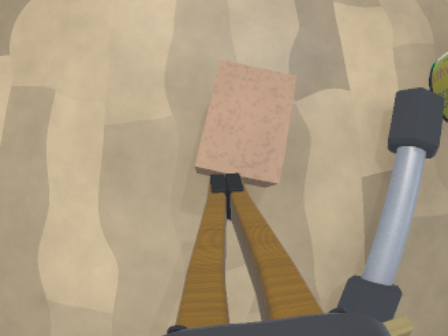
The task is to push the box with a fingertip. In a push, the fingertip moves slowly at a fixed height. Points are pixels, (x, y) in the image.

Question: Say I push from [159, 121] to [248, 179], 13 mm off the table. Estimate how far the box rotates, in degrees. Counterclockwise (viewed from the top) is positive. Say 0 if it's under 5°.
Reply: 55
